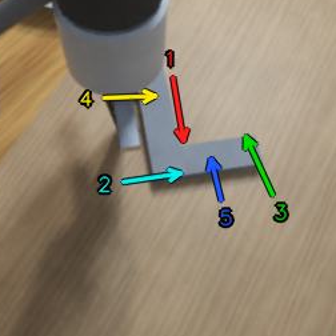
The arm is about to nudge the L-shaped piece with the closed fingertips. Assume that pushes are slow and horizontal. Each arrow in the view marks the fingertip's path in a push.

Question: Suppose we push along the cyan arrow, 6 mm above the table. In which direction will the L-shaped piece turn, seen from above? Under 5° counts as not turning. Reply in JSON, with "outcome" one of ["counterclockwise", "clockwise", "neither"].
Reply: {"outcome": "counterclockwise"}
